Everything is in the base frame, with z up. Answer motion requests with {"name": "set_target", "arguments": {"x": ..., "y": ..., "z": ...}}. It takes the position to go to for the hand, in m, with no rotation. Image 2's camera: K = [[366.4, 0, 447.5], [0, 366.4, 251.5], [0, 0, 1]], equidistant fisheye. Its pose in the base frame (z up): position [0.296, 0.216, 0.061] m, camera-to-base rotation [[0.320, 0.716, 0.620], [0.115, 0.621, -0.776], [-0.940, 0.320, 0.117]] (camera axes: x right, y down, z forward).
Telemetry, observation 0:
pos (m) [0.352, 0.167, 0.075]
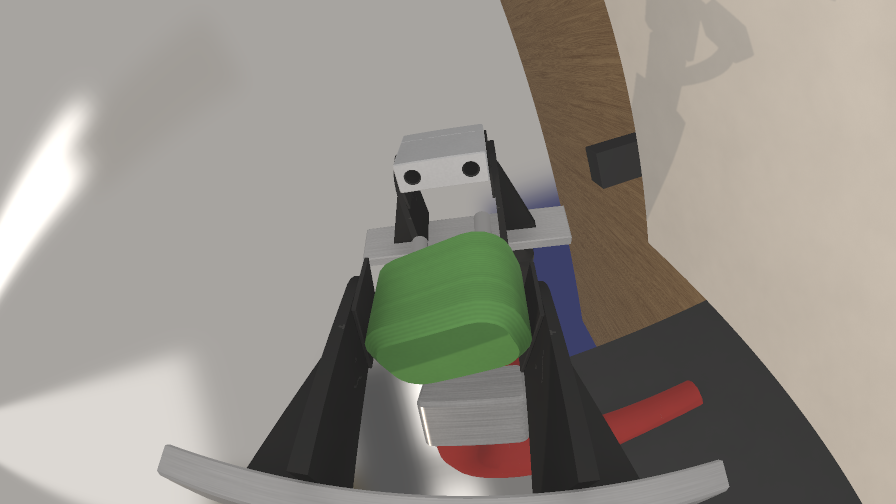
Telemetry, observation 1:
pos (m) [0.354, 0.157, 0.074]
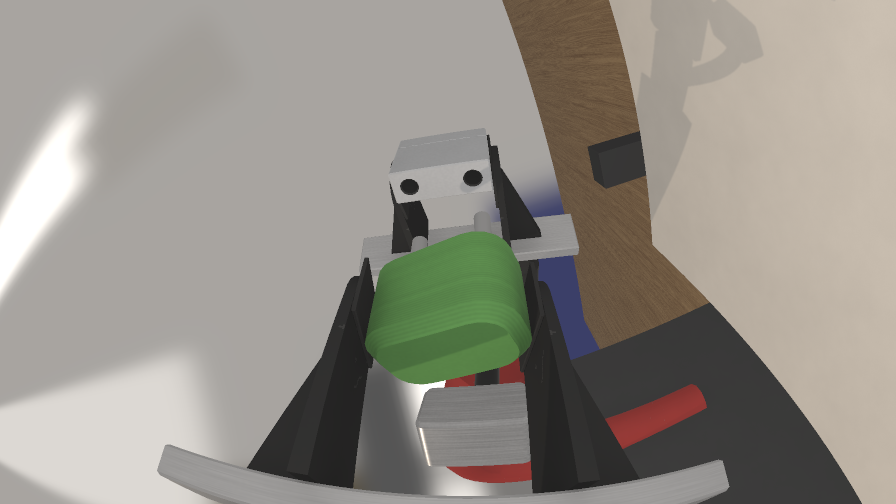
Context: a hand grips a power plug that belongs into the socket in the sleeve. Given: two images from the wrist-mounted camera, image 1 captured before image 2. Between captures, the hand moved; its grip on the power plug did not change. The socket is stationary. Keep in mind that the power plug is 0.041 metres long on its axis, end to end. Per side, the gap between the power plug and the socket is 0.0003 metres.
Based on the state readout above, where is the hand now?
[0.354, 0.157, 0.074]
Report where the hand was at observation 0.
[0.352, 0.167, 0.075]
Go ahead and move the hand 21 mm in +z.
{"name": "set_target", "arguments": {"x": 0.354, "y": 0.157, "z": 0.095}}
